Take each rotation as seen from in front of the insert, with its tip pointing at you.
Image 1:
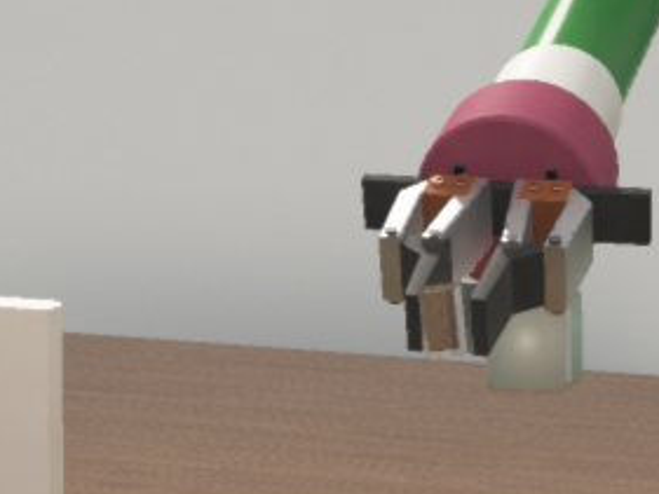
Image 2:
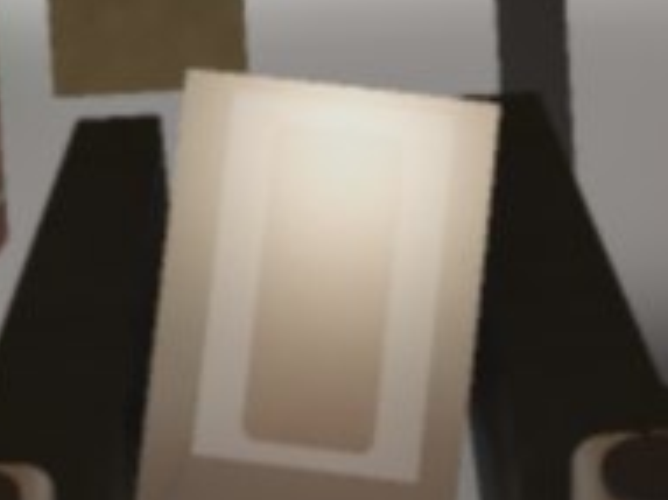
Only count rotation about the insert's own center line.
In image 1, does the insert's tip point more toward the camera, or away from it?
Toward
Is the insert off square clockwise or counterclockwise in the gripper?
Counterclockwise
